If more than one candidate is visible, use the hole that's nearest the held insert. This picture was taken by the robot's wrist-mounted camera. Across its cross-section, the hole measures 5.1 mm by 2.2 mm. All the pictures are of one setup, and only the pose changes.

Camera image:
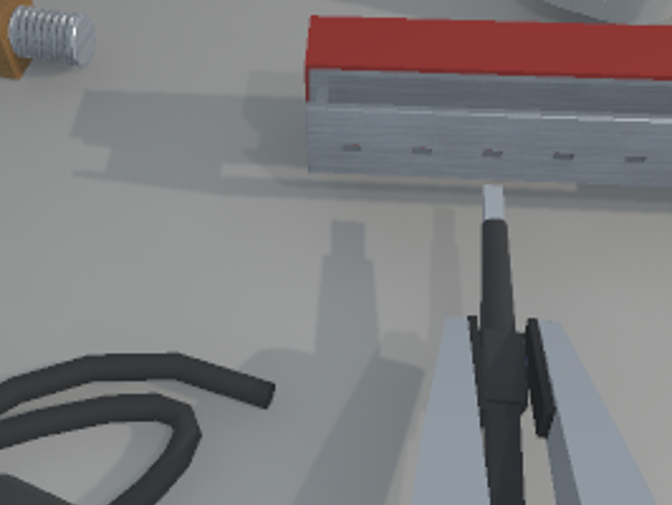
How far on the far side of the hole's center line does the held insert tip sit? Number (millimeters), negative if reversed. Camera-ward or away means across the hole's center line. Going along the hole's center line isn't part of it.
3

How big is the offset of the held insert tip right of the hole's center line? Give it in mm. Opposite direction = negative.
0

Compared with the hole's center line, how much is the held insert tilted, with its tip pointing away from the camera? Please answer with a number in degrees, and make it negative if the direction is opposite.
-2

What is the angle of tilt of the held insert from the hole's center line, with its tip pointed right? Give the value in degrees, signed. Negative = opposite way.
1

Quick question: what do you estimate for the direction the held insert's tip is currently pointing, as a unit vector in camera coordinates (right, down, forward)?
[0.08, -0.86, 0.50]

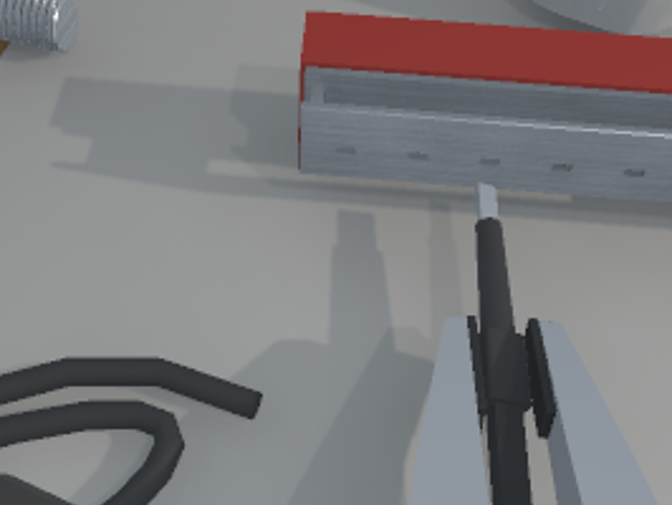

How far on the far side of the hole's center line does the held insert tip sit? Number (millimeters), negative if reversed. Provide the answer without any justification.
5

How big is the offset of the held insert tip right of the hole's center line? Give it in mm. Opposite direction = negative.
-2

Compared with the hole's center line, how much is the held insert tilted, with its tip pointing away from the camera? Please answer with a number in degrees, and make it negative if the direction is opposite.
-2

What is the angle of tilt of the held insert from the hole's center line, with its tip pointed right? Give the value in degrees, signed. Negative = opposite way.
-1

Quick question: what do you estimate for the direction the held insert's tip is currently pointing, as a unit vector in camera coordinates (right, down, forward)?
[0.04, -0.87, 0.50]

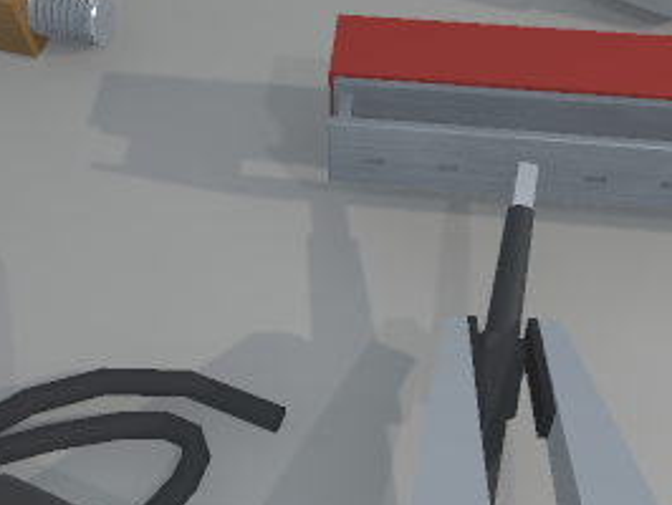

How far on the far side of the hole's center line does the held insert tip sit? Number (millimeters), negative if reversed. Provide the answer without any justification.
-4

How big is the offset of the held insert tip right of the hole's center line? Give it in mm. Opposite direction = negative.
2

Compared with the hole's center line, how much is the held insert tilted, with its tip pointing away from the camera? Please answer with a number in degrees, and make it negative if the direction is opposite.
-8

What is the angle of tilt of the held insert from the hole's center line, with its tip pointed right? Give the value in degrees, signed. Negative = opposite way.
7

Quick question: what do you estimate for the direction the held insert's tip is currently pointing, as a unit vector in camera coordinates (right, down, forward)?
[0.21, -0.94, 0.27]
